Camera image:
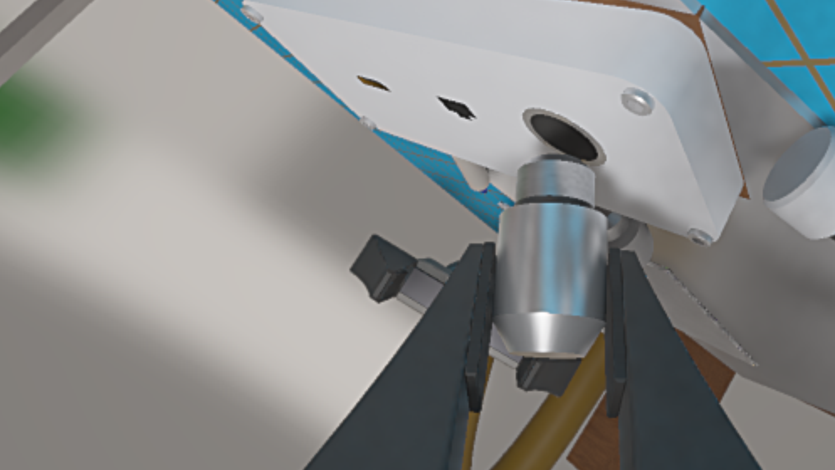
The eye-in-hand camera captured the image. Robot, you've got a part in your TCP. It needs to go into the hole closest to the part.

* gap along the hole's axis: 6.9 mm
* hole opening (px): (563, 138)
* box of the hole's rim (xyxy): [530, 113, 598, 160]
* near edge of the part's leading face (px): (561, 154)
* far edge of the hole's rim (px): (557, 149)

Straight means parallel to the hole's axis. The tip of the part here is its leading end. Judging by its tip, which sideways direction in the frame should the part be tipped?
Right

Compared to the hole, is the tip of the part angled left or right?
Left.
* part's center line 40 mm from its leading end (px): (548, 334)
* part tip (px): (556, 164)
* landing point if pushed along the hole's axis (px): (570, 141)
